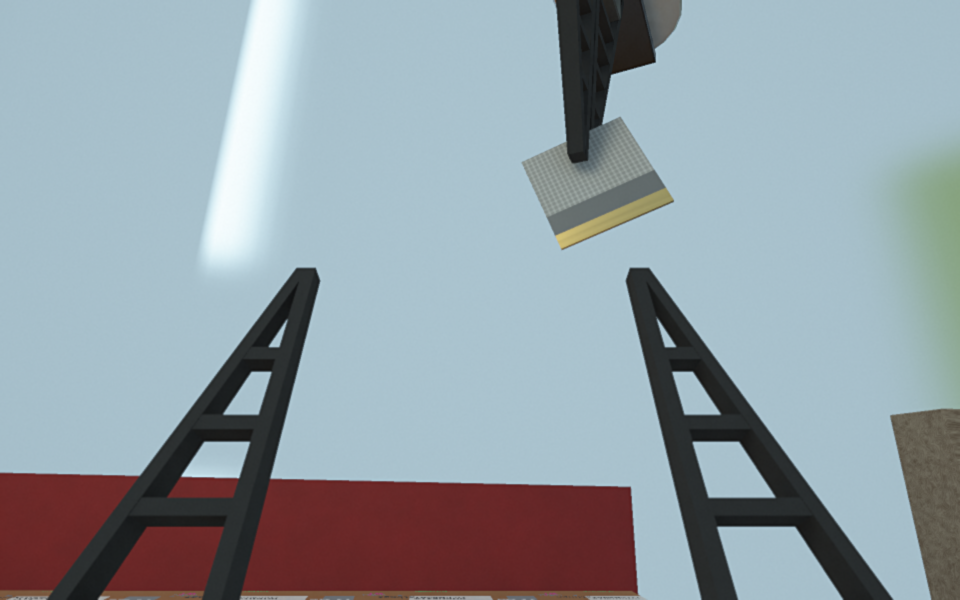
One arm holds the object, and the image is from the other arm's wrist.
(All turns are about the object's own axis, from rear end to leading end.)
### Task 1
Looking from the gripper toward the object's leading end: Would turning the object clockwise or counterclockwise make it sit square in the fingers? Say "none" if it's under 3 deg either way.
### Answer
clockwise
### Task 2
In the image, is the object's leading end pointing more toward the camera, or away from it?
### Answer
toward
